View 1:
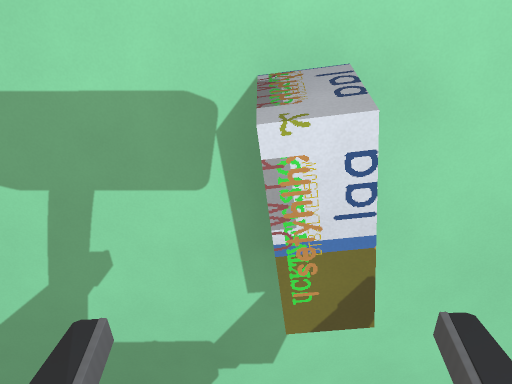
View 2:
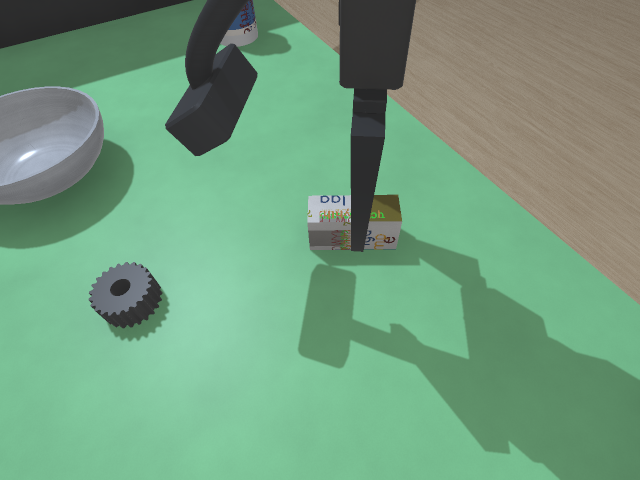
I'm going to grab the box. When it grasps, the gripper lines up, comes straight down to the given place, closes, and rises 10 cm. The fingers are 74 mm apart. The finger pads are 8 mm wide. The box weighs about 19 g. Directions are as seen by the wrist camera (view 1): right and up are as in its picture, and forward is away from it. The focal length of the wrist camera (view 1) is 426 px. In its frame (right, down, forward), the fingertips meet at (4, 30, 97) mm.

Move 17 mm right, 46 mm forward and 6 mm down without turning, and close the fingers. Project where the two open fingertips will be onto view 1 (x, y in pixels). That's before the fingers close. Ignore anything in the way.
(206, 302) and (427, 298)

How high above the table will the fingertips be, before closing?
26 mm

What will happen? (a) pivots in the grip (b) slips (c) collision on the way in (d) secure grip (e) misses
d

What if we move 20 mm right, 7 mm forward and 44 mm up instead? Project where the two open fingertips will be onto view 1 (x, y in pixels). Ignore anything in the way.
(201, 142) and (505, 133)
